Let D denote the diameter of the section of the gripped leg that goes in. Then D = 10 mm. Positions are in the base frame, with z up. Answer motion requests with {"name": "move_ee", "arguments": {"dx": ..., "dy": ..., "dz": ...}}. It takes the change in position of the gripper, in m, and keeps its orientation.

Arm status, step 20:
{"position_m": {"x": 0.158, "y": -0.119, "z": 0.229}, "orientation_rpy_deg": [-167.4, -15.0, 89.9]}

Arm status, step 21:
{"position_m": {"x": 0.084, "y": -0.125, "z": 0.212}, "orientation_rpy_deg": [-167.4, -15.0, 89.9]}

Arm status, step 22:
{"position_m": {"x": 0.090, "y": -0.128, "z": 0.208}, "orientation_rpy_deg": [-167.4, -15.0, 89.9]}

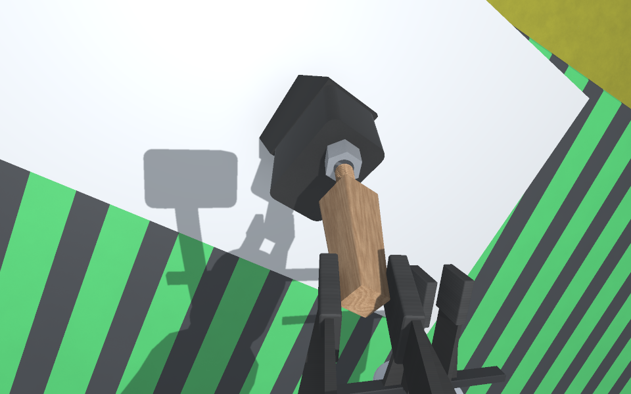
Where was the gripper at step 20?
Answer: {"x": 0.158, "y": -0.119, "z": 0.229}
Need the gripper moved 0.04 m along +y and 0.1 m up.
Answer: {"name": "move_ee", "arguments": {"dx": 0.000, "dy": 0.040, "dz": 0.100}}
